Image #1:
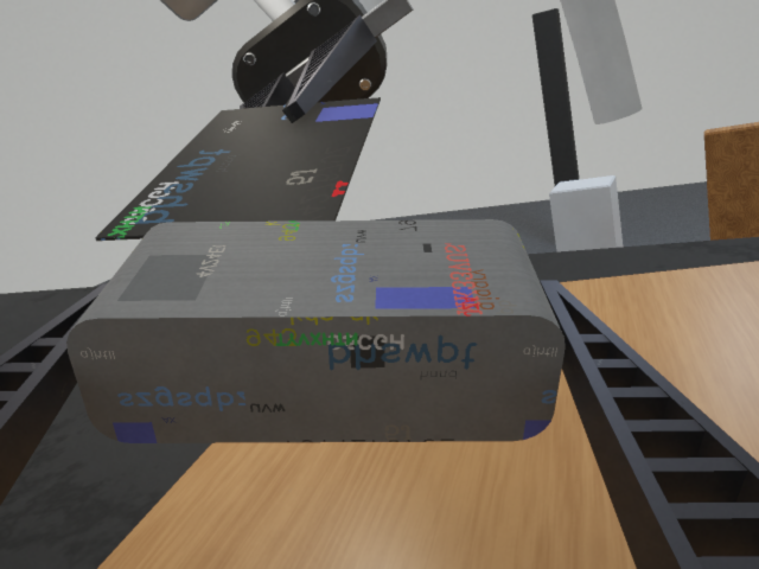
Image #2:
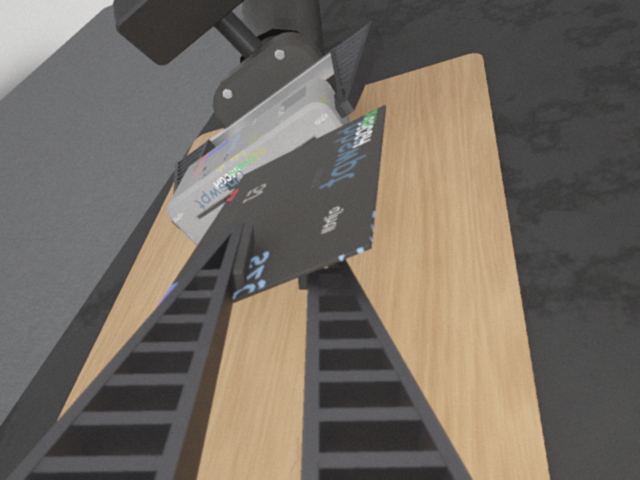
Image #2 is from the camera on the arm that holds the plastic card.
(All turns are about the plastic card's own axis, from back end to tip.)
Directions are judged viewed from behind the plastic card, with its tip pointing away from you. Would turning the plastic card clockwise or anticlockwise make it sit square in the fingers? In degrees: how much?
Clockwise, 28°
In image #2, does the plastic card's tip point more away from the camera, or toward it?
Away
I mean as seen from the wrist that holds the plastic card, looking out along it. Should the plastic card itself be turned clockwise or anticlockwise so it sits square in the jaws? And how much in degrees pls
Clockwise, 28°
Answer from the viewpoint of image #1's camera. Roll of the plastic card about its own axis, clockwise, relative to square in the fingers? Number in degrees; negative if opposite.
28
